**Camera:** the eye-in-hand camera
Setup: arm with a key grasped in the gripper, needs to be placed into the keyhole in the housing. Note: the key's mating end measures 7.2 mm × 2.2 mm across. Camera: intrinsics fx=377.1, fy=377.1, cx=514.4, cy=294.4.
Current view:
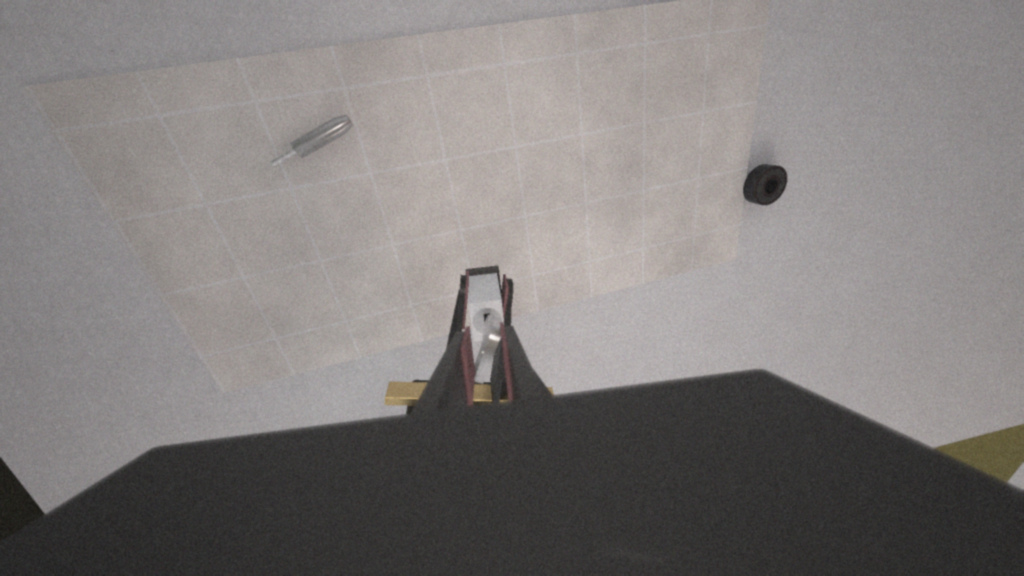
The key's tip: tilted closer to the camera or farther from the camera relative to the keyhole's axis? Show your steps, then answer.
If it were straight, the key would be seen about 28° from end-on
It's seen about 12° from end-on
Its tail end leans 28 - 12 = 16° closer to the camera, so its tip points farther from the camera
Final answer: farther

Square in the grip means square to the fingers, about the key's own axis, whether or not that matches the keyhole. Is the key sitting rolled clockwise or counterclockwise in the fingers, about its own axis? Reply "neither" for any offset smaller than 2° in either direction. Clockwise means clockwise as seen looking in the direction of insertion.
clockwise

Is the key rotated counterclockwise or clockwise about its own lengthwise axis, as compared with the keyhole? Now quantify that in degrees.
clockwise, 26°
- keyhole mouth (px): [487, 321]
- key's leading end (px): [487, 321]
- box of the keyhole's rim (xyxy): [483, 313, 491, 329]
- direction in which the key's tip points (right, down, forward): [-0.07, -0.14, 0.99]
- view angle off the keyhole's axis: 28°

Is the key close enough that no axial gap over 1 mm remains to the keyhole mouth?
yes
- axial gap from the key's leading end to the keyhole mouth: 0.6 mm
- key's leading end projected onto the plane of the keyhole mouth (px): [487, 321]
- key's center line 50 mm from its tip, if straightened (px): [493, 394]
